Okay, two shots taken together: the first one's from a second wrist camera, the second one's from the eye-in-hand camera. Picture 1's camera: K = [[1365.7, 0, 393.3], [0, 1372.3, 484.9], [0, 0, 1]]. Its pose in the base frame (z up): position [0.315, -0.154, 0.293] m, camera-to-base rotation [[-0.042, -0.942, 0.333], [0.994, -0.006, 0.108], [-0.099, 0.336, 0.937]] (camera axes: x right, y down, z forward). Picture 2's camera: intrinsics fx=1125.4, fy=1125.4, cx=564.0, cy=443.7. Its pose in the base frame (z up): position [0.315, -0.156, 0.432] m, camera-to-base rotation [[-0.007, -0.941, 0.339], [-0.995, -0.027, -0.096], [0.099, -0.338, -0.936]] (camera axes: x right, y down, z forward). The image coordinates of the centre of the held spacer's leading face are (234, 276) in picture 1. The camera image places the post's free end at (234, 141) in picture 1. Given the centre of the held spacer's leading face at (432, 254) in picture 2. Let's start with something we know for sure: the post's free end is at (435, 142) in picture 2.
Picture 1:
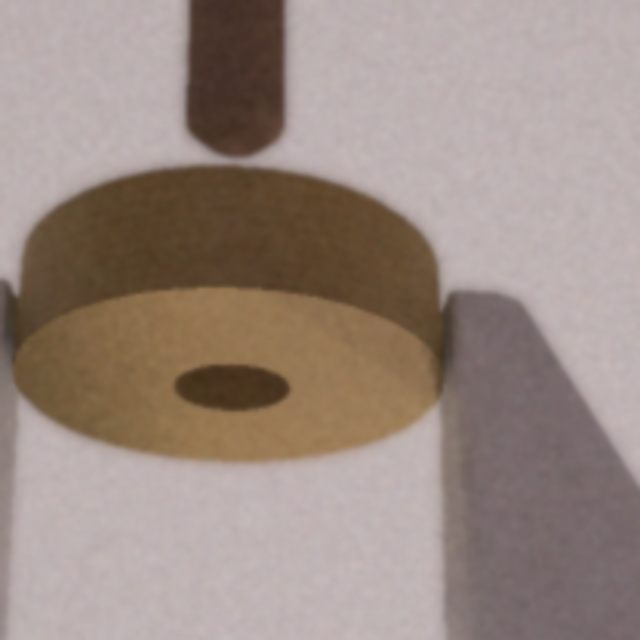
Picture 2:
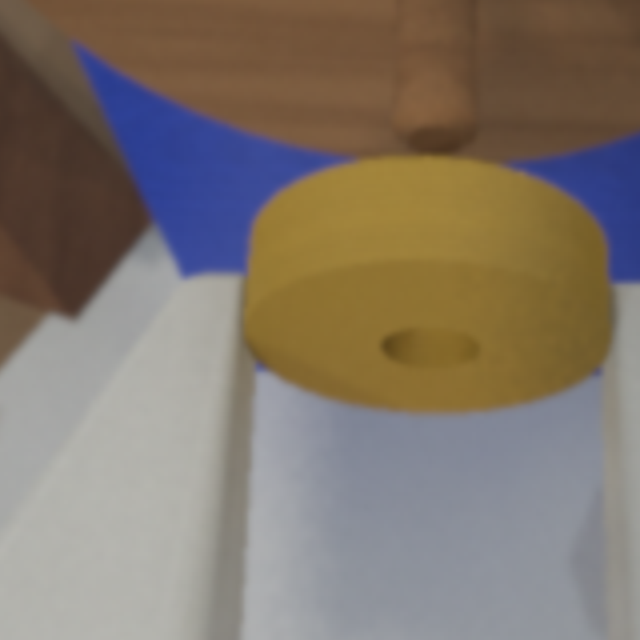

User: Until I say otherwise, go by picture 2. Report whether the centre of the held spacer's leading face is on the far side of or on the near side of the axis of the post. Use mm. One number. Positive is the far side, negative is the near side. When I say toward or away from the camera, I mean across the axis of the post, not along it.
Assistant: -0.1
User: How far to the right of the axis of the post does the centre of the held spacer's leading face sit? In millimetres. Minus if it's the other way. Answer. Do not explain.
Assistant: -0.1
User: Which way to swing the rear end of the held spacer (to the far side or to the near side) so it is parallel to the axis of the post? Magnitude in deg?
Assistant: 0°
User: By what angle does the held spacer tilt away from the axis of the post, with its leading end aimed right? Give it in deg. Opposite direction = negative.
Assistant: 0
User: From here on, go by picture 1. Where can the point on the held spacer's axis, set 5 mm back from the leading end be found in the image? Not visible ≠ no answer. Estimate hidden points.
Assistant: (232, 355)
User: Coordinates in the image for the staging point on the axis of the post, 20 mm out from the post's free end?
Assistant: (228, 454)
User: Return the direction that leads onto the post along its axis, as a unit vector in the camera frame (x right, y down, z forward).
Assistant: [-0.02, -0.94, 0.34]
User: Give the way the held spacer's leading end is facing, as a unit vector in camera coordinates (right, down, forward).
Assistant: [-0.02, -0.94, 0.34]
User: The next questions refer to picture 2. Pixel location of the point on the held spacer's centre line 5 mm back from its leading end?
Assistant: (431, 320)
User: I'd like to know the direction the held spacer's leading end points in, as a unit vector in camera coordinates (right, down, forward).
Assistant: [-0.02, -0.94, 0.34]
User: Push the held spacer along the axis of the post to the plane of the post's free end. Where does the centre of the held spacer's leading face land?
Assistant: (433, 141)
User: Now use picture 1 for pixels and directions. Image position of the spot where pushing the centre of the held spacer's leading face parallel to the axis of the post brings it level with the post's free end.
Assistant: (236, 141)
